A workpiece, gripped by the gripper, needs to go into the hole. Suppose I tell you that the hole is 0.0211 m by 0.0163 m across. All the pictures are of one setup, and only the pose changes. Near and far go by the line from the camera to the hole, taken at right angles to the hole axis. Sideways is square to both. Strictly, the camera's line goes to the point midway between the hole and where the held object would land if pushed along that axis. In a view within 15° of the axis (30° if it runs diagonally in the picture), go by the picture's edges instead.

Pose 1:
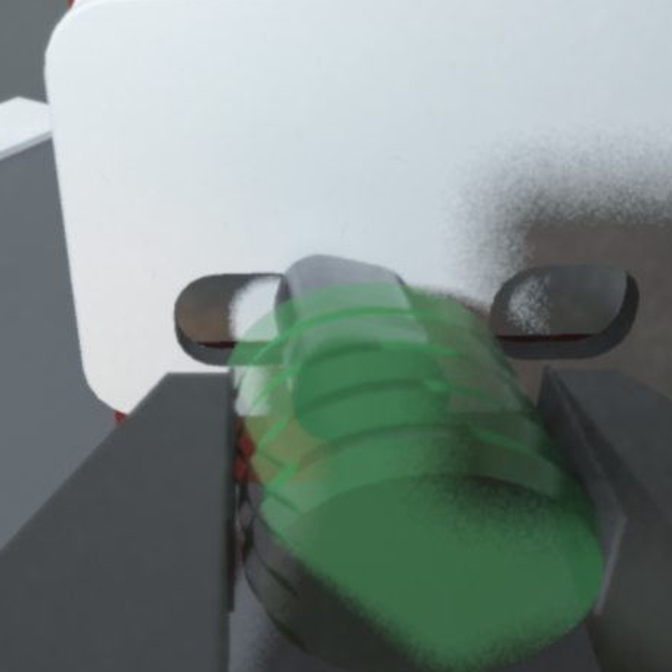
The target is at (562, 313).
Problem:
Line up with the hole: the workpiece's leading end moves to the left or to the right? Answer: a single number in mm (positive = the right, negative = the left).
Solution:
28.4

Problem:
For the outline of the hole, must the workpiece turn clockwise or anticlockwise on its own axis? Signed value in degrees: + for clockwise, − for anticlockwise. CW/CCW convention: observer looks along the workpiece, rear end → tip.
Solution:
-16

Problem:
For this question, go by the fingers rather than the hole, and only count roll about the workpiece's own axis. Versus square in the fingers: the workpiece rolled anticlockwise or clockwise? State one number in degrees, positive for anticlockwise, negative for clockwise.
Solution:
-16

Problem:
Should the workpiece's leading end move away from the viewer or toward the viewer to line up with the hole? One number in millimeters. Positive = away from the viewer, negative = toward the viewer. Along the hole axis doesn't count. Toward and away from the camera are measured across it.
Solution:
17.2

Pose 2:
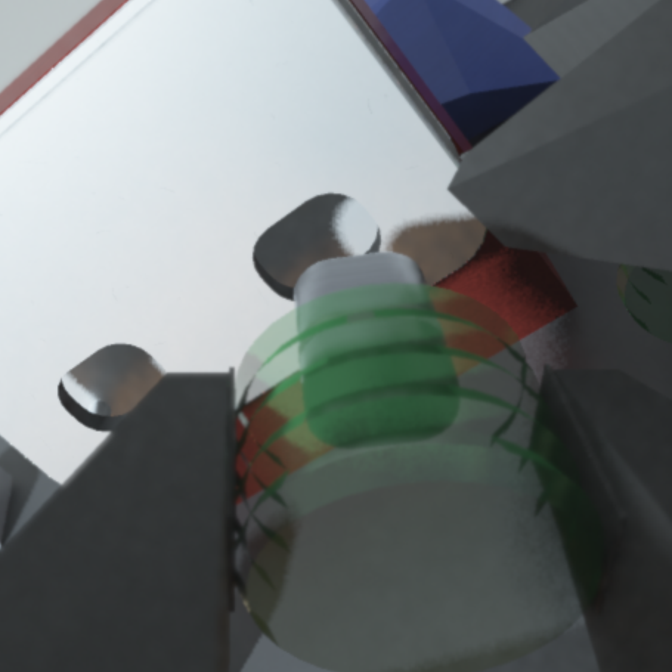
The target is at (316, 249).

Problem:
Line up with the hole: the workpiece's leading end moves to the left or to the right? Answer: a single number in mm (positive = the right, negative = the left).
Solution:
-5.3

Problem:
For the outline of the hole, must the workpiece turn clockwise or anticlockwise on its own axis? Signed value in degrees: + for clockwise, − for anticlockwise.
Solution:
-30

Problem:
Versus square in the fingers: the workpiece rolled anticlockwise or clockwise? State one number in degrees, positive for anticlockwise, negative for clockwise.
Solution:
8

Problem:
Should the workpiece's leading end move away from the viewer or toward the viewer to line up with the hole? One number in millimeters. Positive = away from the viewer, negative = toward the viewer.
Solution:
2.5

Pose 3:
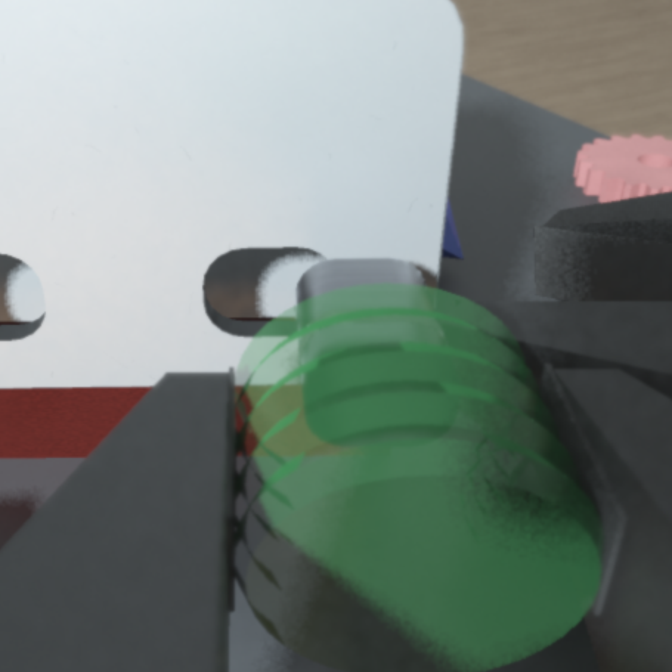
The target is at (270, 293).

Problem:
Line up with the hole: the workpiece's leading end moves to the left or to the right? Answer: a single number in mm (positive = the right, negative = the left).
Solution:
-13.1

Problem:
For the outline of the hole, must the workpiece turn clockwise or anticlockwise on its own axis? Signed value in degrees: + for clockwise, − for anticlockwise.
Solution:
0

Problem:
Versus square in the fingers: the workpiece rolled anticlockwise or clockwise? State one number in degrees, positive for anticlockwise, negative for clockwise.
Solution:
0

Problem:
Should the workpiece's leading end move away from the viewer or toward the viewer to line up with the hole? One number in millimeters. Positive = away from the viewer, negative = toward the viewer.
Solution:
2.7

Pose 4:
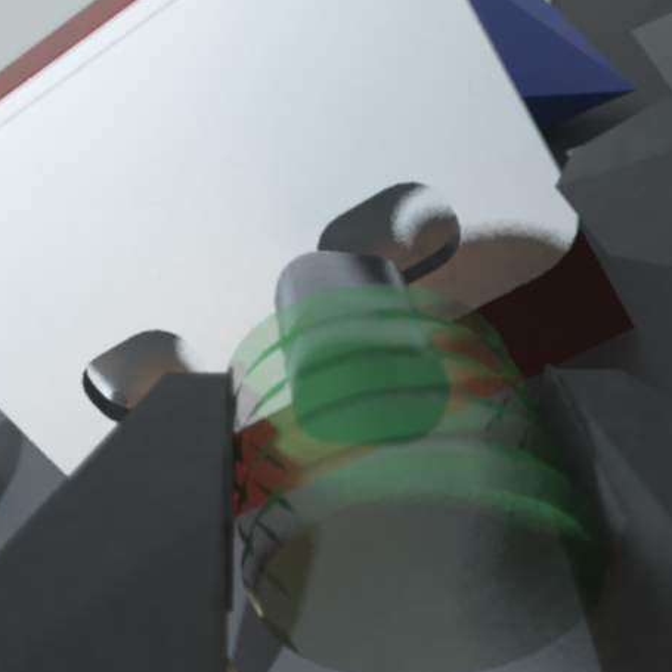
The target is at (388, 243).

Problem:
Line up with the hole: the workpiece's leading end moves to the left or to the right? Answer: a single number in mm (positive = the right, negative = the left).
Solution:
8.7

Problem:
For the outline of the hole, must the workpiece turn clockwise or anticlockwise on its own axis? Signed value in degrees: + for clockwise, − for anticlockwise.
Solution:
-41

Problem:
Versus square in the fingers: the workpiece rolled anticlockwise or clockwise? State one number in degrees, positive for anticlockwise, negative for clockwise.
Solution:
-9

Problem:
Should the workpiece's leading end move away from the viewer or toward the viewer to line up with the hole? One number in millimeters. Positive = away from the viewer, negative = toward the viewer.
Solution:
-0.4

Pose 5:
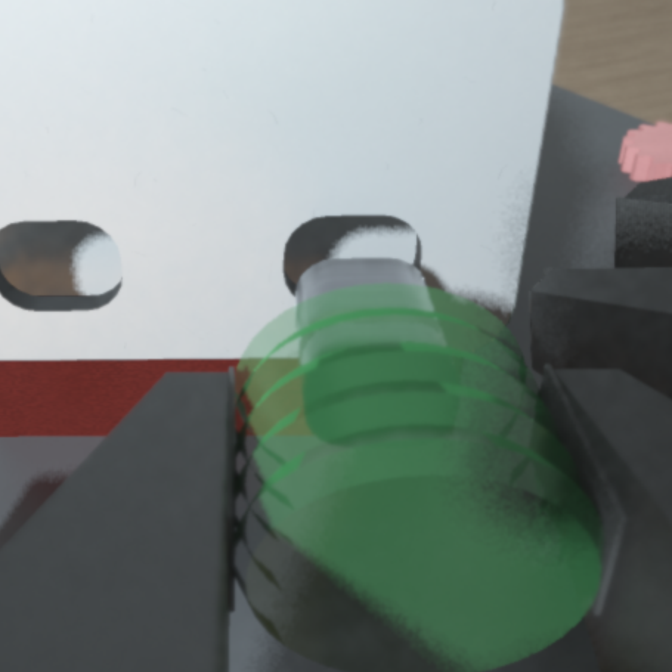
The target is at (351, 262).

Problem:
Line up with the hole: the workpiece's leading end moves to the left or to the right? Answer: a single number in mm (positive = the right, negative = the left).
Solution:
0.0

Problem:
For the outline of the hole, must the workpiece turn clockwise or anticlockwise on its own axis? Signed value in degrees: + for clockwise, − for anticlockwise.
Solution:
0

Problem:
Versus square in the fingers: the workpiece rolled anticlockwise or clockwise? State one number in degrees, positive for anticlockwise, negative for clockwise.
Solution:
0

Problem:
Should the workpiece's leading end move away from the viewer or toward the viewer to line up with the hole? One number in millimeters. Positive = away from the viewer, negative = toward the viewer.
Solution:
0.0

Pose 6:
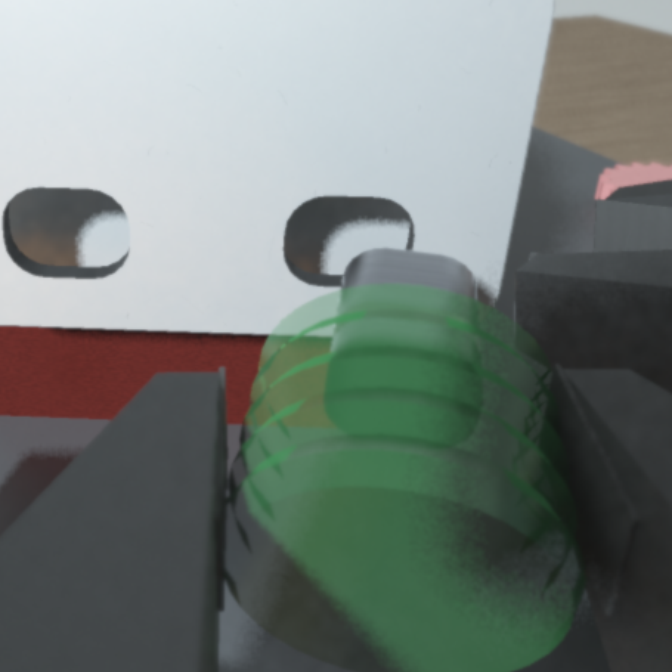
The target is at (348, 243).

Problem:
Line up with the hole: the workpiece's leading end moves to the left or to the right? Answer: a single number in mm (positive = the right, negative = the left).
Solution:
-6.4

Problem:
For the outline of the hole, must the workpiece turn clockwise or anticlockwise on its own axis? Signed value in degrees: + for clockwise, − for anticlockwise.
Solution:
-1

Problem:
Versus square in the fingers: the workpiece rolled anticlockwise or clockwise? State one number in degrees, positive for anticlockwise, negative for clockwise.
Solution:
-3

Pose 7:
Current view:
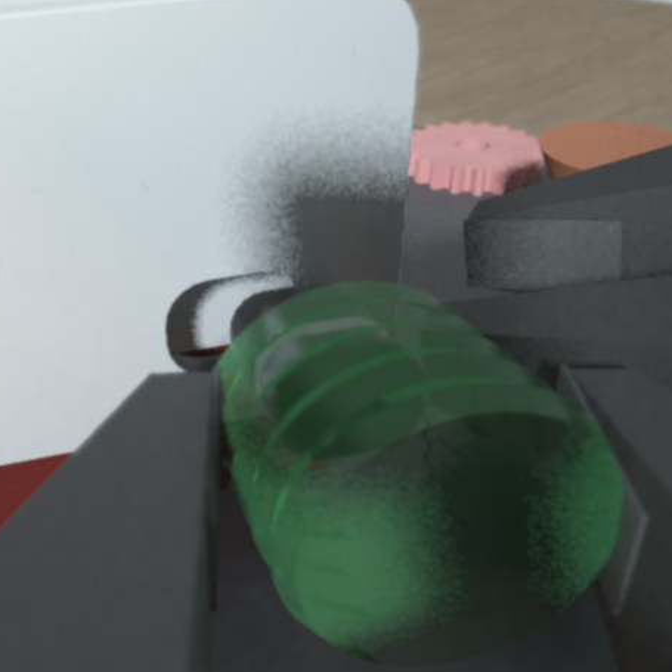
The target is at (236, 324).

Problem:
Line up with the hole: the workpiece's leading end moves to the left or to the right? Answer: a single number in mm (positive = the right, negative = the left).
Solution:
-6.5

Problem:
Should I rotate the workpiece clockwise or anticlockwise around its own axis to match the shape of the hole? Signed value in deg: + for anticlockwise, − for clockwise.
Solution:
1

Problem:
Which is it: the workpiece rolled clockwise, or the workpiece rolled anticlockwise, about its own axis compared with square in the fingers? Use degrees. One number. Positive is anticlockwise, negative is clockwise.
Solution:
2

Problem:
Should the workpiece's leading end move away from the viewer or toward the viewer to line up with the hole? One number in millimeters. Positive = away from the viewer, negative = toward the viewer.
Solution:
-3.7

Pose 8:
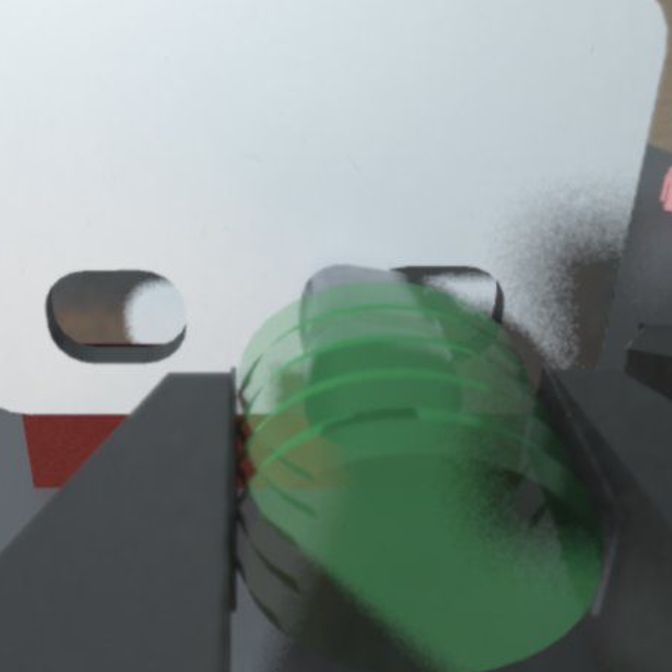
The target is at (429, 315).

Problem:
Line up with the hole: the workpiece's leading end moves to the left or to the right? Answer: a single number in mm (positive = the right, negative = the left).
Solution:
8.9

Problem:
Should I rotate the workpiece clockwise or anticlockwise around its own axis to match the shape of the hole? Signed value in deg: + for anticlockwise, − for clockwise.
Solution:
10

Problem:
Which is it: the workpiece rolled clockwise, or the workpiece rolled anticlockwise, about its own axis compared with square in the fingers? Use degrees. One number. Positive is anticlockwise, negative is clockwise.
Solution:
-10

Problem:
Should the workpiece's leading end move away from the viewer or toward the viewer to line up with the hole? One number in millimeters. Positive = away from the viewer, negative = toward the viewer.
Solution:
4.7
